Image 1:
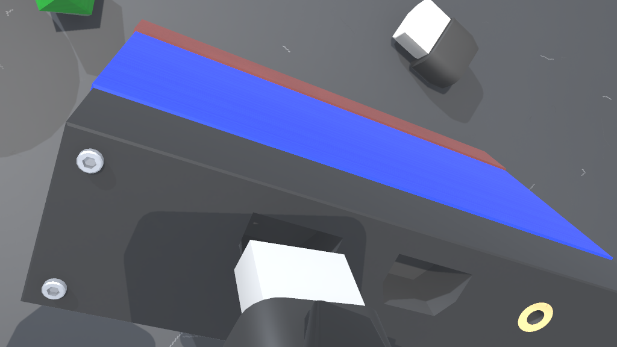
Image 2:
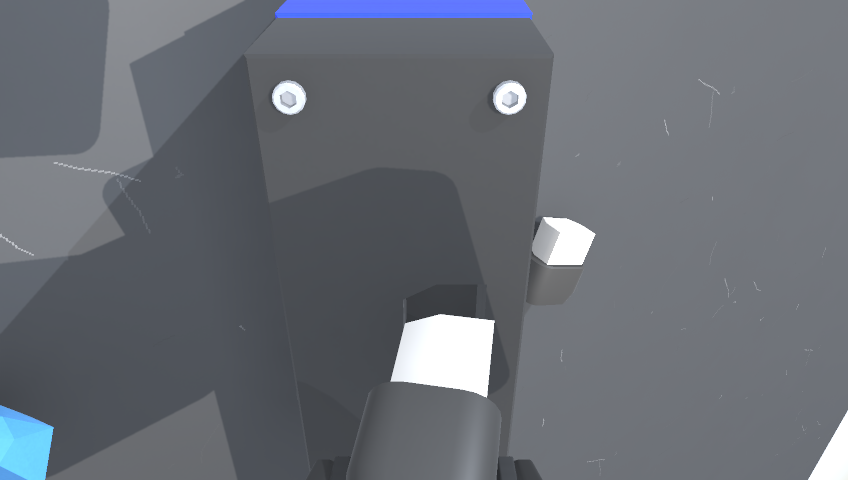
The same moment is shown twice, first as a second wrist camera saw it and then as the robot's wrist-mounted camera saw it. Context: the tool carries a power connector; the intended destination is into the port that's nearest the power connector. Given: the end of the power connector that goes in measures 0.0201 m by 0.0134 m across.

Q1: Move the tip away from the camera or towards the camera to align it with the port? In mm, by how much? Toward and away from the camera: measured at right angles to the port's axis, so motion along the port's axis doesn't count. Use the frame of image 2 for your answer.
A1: away, 1.8 mm
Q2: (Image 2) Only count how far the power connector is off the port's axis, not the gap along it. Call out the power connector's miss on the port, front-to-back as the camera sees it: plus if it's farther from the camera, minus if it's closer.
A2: -1.8 mm
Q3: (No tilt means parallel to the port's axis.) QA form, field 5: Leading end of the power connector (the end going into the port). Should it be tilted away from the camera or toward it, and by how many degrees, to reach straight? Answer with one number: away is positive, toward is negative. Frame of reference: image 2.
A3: 9°
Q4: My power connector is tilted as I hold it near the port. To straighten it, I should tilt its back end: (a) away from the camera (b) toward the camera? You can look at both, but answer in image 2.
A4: b
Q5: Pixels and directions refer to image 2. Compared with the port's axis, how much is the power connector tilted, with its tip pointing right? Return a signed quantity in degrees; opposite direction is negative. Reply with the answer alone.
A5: +10
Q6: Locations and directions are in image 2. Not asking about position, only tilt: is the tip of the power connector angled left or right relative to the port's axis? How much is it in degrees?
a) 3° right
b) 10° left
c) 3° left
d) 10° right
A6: d
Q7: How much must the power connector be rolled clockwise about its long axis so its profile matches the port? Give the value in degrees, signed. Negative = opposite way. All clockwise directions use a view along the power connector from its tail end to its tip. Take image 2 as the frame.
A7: 0
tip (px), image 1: (284, 270)
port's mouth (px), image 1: (287, 251)
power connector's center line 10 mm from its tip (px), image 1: (296, 312)
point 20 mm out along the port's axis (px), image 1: (302, 317)
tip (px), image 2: (448, 356)
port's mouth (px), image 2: (443, 332)
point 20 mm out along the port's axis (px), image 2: (447, 425)
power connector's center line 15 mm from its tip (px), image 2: (433, 441)
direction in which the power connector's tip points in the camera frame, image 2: [0.17, -0.66, 0.73]
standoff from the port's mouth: 7.7 mm
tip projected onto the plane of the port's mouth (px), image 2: (446, 324)
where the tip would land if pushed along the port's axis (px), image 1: (280, 248)
